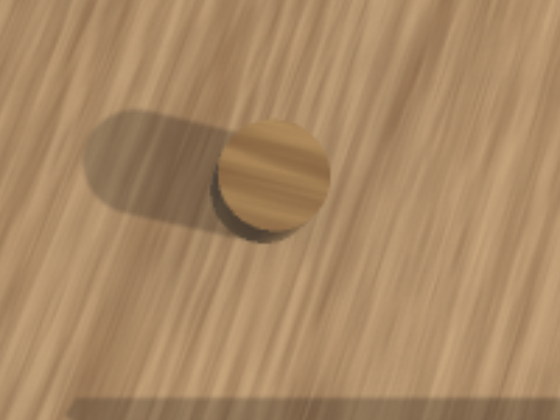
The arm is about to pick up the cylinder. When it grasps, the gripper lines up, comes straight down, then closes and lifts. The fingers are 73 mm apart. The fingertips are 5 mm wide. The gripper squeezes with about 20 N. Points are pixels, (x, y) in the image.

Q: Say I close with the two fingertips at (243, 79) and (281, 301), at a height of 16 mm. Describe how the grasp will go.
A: It's held firmly, and lifts cleanly.
